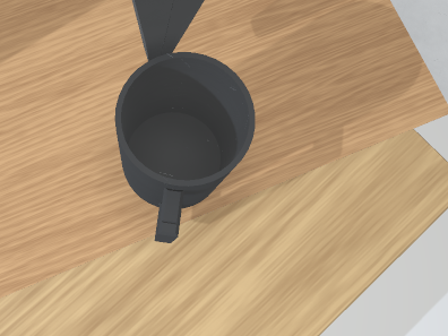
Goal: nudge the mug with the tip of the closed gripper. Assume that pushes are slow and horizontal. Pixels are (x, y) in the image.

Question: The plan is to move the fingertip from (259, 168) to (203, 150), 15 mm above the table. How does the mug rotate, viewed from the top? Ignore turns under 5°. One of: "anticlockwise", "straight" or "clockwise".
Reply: anticlockwise
